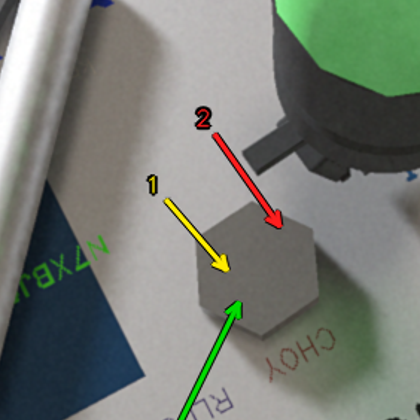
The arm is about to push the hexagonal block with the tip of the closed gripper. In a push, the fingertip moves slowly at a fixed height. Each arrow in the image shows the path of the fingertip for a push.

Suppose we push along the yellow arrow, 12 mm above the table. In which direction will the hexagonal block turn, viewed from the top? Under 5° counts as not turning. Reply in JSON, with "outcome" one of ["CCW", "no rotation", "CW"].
{"outcome": "CCW"}
